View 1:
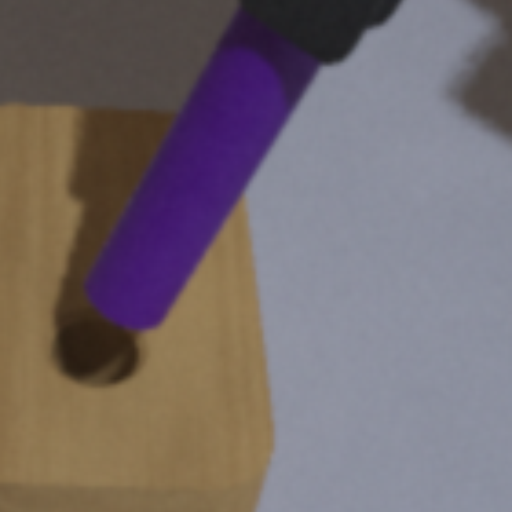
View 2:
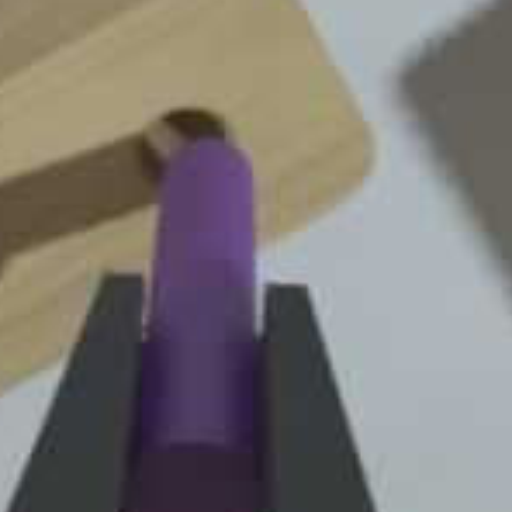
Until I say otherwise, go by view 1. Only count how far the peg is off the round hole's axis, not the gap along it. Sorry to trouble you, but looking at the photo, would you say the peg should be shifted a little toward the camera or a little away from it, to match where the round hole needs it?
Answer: away
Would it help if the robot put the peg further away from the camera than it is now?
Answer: Yes
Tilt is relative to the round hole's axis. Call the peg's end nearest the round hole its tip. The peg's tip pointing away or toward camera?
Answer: toward
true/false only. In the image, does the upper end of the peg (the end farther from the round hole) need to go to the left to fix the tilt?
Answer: true
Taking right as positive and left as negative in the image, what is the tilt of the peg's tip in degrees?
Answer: -19°
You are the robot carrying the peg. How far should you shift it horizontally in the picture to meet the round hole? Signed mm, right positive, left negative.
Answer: -3.3 mm
